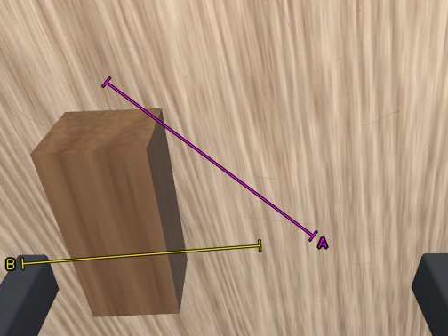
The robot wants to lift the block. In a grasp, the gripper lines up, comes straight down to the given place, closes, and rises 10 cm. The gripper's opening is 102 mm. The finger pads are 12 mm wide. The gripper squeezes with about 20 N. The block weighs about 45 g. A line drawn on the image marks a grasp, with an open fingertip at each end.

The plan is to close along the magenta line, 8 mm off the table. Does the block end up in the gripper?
No.
